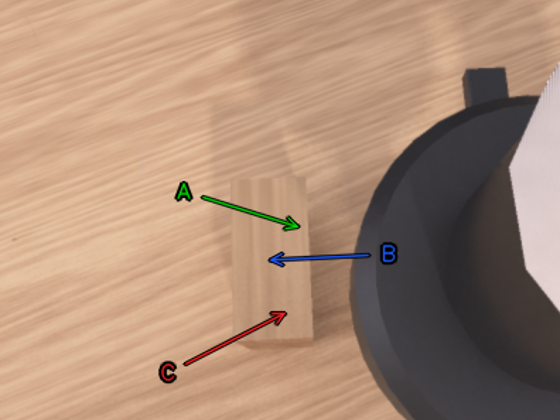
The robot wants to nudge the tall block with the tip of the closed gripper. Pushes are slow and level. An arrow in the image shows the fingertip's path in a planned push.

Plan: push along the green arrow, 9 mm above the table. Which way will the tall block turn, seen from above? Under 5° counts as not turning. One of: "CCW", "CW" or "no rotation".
CW
